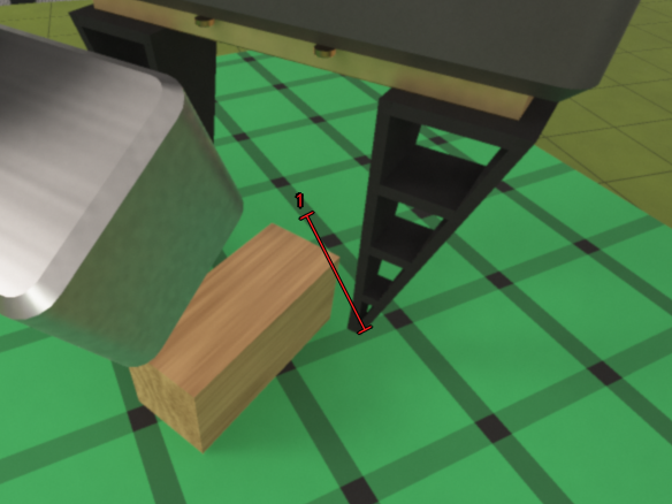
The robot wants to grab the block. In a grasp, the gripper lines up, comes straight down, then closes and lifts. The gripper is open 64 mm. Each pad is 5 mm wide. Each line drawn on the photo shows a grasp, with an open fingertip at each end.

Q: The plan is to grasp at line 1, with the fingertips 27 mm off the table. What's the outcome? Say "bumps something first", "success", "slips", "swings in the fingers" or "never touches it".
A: slips
